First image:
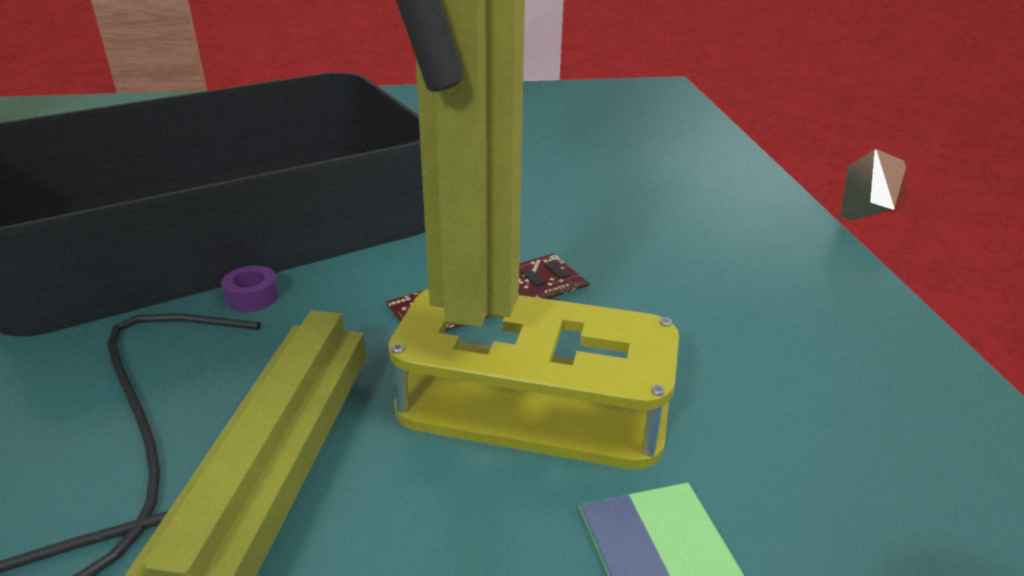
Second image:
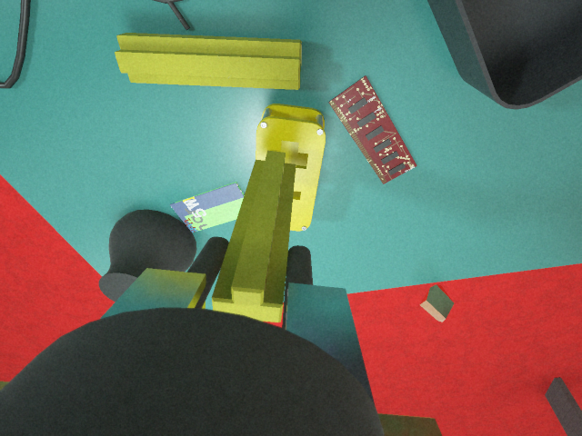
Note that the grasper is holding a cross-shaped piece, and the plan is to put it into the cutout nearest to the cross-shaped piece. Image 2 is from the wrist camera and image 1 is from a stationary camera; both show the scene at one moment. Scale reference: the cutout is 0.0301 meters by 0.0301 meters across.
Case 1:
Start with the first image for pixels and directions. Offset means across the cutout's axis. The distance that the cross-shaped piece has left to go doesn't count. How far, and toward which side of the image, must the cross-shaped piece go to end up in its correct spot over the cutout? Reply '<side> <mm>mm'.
right 2mm
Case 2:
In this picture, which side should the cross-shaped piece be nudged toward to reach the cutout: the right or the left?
It should be nudged toward the right.
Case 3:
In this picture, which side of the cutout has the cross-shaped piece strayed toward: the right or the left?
It has strayed toward the left.
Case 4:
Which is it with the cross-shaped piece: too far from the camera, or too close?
Too close to the camera, 8 mm.
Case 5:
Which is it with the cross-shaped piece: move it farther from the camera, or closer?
Move it farther from the camera, 8 mm.
